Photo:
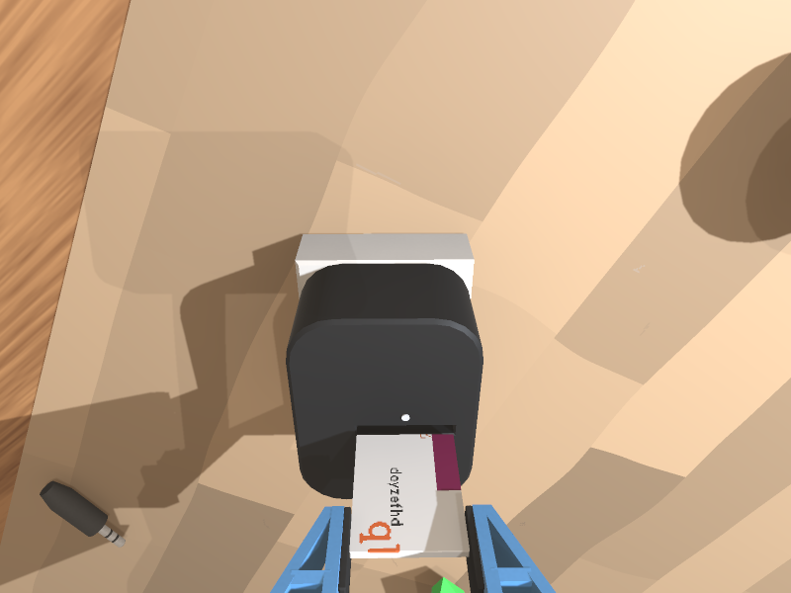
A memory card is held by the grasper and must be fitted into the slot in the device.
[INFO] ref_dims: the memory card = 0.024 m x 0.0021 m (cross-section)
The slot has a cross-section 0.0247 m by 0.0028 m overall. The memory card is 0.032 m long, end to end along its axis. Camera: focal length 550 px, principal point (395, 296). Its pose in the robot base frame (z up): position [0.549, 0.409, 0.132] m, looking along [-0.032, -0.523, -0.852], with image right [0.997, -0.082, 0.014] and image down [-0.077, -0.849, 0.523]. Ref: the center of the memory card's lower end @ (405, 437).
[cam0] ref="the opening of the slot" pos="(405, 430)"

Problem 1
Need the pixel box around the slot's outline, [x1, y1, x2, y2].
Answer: [356, 425, 454, 434]
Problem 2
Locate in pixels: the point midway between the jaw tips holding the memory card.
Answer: (408, 519)
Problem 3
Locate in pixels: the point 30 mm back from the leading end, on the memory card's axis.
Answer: (409, 546)
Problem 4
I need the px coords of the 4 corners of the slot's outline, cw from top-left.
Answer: (356, 426), (454, 425), (453, 434), (356, 434)
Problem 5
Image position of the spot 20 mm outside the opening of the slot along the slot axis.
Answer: (407, 496)
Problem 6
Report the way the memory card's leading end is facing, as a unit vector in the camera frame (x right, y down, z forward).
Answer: [-0.01, -0.52, 0.85]
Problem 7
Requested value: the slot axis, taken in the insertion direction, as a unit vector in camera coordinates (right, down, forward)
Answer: [-0.01, -0.52, 0.85]
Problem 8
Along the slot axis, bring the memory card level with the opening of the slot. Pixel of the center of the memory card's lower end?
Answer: (404, 430)
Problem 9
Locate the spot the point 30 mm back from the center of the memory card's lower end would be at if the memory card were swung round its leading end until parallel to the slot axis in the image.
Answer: (409, 546)
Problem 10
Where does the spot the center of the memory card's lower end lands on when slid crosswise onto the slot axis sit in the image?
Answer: (405, 437)
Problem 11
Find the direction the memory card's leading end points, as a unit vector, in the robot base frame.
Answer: [0.00, 0.00, -1.00]
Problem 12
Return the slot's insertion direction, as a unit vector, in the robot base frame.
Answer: [0.00, 0.00, -1.00]
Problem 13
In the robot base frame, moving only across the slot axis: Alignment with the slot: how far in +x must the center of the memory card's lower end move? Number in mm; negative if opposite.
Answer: 0.1
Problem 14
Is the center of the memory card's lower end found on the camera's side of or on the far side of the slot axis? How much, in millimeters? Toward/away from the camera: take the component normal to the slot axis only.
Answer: 0.0 mm
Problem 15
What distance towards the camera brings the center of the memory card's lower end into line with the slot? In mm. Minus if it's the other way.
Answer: 0.0
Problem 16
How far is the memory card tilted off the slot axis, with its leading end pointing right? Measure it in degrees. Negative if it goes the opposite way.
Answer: 0.0
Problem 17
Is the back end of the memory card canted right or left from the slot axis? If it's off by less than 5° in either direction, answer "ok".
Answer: ok
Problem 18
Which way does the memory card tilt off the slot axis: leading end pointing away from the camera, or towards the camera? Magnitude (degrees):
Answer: Away, 0.2°
